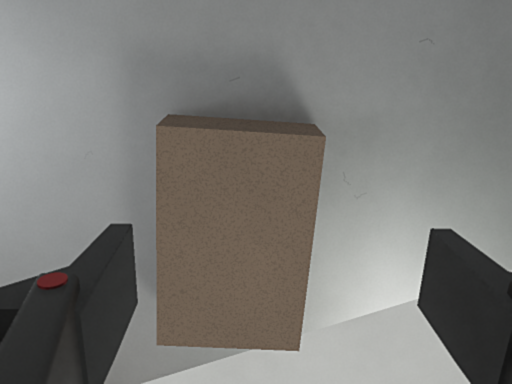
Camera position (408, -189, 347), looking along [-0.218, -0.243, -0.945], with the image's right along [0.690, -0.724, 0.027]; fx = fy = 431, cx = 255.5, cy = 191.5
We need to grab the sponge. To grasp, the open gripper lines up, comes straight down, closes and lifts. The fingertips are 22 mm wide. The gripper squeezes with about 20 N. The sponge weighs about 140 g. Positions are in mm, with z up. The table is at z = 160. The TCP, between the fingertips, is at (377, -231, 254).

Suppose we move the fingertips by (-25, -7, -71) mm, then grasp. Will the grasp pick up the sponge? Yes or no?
Yes
